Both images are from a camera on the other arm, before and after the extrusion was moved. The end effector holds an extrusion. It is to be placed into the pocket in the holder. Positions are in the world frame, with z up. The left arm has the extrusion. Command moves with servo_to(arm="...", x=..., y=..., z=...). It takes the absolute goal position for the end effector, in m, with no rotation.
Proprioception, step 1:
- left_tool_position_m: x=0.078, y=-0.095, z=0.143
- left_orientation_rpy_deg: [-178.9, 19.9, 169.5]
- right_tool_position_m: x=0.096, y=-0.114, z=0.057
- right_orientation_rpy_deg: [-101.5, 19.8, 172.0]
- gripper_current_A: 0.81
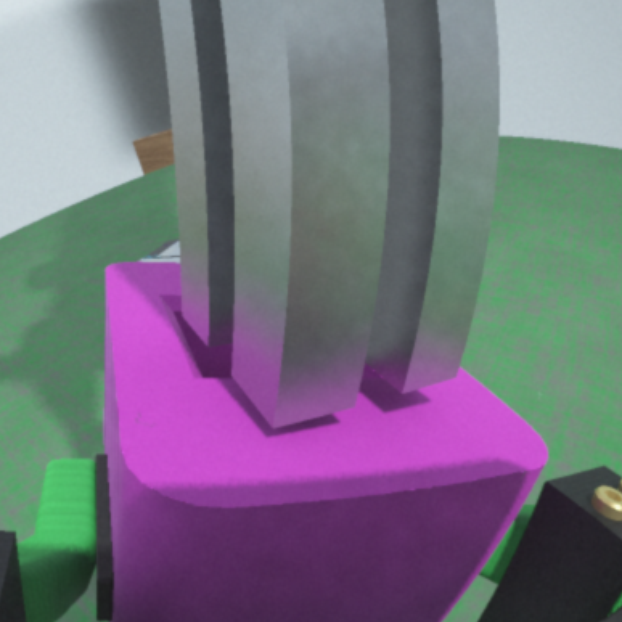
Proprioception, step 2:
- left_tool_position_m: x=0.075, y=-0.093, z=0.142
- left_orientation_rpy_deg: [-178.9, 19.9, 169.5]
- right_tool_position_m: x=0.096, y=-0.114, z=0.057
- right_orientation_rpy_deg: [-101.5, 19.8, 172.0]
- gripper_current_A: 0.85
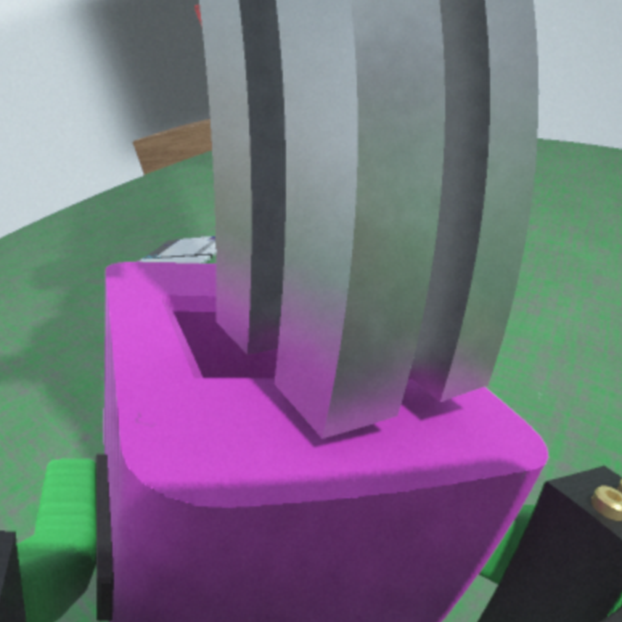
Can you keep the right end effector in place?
servo_to(arm="right", x=0.096, y=-0.114, z=0.057)
